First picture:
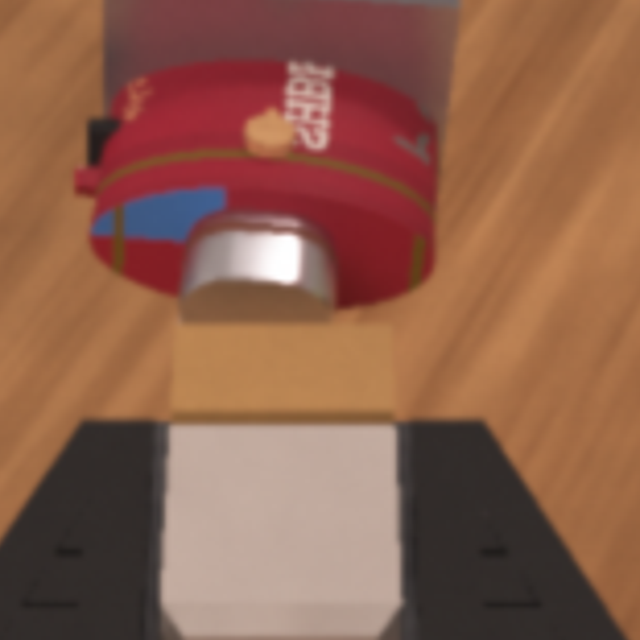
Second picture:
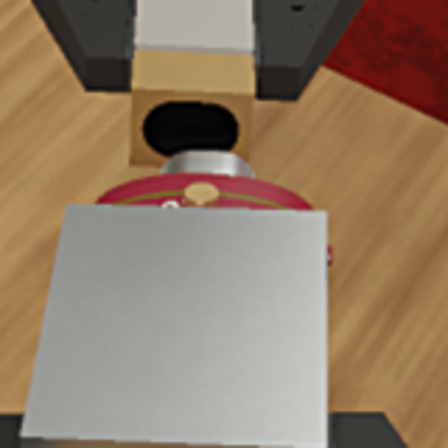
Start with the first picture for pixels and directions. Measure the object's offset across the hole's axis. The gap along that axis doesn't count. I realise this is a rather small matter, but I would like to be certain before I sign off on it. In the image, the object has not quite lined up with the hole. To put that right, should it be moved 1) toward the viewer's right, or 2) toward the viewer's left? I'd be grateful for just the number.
1
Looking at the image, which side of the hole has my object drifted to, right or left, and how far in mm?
Left, 2 mm
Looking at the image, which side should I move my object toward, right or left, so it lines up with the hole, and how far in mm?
Right, 2 mm
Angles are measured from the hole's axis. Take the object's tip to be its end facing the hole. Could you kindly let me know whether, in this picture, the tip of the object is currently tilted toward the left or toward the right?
The tip is tilted toward the left.
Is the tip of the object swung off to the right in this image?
No.
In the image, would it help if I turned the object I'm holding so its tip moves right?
Yes
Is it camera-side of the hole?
No.
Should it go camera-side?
Yes.
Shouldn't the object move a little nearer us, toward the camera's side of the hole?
Yes
